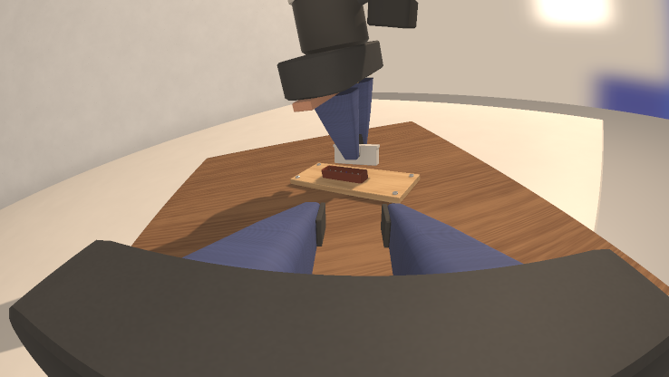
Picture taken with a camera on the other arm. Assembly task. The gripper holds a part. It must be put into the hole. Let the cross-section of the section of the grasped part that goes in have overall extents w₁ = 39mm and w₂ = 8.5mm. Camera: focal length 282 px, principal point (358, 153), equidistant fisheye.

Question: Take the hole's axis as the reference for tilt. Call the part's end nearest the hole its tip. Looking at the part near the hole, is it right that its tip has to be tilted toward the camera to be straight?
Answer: No

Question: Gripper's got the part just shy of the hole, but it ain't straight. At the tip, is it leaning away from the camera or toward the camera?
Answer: Toward

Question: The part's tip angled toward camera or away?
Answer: toward

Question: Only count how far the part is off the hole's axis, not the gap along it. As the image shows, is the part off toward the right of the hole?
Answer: Yes

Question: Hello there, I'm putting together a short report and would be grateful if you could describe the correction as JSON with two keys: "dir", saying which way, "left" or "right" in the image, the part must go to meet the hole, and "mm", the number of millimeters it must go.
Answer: {"dir": "left", "mm": 12}

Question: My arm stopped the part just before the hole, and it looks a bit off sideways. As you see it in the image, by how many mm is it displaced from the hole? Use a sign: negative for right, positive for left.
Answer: -12 mm

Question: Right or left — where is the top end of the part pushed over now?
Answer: It is pushed over to the right.

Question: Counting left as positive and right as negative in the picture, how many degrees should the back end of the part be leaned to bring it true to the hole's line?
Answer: 6.9°
